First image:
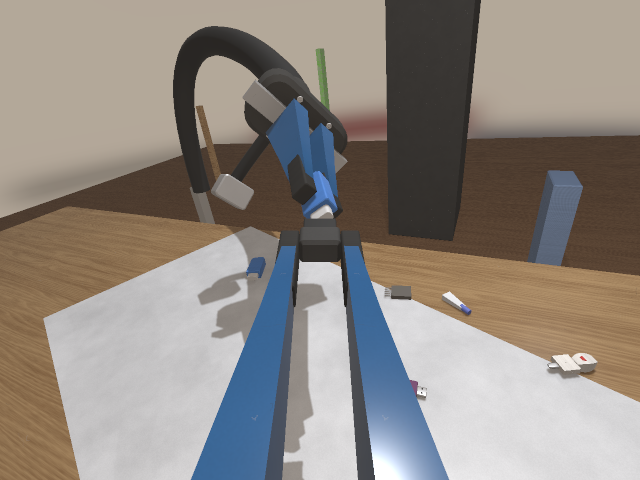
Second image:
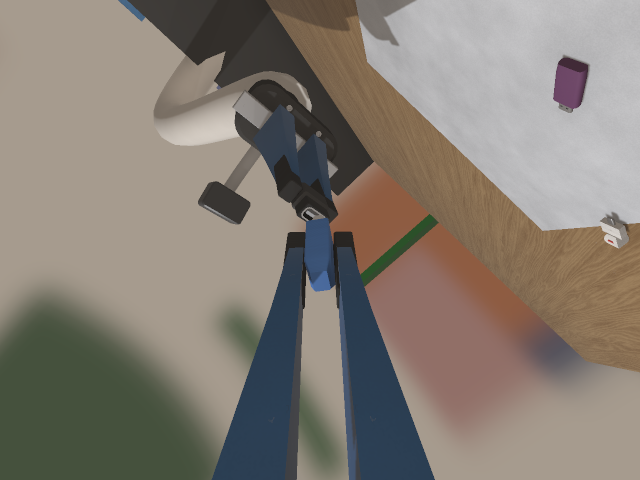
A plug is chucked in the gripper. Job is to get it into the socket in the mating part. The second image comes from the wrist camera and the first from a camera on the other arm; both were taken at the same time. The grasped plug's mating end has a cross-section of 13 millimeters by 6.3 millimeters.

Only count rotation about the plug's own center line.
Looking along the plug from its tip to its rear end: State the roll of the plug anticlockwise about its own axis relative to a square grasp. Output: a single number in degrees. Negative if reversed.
-9.9
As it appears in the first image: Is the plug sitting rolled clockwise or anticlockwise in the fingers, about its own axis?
Clockwise
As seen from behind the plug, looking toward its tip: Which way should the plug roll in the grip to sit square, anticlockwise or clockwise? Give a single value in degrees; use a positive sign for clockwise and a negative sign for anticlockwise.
9.9
